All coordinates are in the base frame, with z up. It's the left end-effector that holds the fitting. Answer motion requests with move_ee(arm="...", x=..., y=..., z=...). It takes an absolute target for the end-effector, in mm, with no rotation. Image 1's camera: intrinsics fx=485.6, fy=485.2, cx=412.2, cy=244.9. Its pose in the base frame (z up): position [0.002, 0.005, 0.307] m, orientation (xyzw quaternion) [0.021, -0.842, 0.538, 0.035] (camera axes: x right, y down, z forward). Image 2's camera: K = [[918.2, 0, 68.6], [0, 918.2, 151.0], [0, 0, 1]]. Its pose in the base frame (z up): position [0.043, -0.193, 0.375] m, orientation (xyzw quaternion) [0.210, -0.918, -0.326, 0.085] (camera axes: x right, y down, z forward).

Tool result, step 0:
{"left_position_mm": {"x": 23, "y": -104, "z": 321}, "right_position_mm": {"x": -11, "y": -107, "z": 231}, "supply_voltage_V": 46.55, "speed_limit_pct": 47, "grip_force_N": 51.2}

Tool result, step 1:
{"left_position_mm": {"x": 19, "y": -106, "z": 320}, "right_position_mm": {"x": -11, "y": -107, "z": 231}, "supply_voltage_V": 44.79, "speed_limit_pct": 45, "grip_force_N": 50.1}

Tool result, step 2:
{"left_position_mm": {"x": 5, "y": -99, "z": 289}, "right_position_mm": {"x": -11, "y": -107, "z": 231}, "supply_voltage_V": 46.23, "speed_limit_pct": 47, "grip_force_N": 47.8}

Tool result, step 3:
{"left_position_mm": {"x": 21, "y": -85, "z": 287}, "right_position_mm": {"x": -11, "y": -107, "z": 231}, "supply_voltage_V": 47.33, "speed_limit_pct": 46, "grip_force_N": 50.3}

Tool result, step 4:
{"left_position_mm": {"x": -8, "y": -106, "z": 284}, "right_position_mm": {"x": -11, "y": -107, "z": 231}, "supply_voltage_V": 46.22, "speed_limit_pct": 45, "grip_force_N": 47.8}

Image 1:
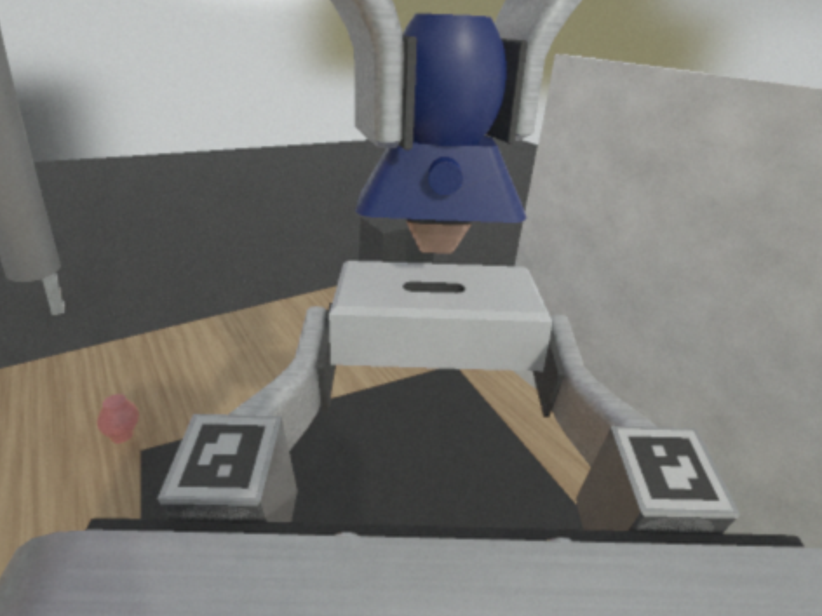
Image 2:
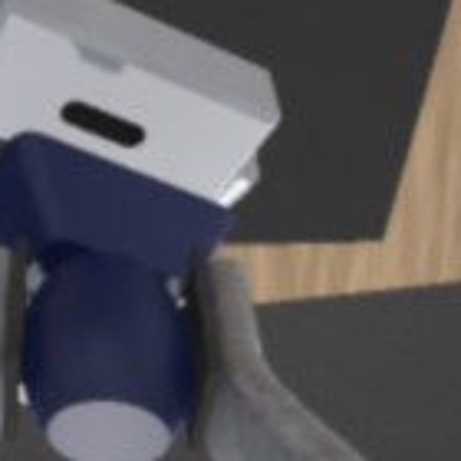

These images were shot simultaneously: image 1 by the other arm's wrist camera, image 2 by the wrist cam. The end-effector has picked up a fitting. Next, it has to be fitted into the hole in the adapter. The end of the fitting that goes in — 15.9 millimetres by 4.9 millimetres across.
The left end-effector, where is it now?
{"x": -8, "y": -106, "z": 284}
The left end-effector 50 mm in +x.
move_ee(arm="left", x=42, y=-106, z=284)
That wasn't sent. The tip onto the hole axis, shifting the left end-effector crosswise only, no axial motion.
move_ee(arm="left", x=-8, y=-106, z=284)
